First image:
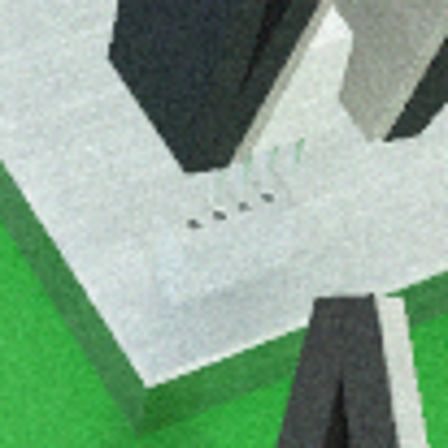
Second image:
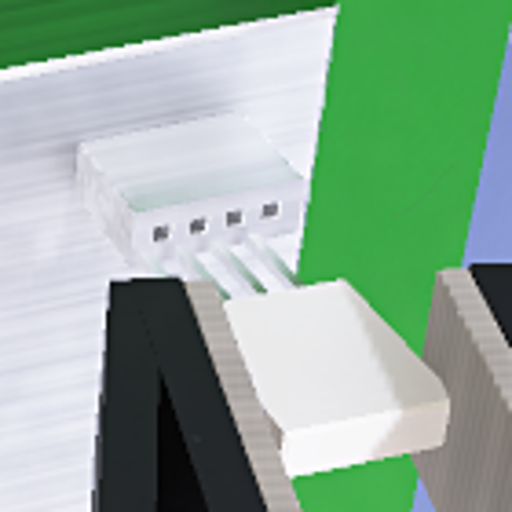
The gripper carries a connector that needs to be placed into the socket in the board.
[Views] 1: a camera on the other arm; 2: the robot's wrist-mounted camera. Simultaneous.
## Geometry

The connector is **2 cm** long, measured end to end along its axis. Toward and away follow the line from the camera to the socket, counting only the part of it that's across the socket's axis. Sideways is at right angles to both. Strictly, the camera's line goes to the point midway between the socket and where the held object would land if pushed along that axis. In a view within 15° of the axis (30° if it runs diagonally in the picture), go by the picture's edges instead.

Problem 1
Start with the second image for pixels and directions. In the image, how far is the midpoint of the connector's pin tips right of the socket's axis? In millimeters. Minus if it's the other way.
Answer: -2.0
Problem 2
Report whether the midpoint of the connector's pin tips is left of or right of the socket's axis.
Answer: left
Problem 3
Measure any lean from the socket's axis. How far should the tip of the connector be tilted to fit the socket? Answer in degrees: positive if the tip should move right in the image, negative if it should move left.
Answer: +2°
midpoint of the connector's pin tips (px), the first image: (251, 187)
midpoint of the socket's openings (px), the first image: (232, 209)
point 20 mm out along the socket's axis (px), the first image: (266, 54)
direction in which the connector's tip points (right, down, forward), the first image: [-0.10, 0.62, 0.78]
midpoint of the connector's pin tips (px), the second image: (197, 248)
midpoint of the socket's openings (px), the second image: (217, 223)
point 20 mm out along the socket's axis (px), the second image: (381, 418)
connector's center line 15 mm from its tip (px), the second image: (323, 390)
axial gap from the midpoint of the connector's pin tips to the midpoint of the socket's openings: 1.5 mm
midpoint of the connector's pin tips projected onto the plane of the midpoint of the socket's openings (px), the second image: (187, 235)
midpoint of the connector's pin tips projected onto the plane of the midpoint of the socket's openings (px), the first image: (249, 198)
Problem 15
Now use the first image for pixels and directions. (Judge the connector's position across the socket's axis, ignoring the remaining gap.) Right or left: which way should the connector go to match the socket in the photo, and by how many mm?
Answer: Left, 1.3 mm
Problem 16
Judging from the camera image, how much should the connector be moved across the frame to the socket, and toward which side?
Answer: 1.3 mm toward the left
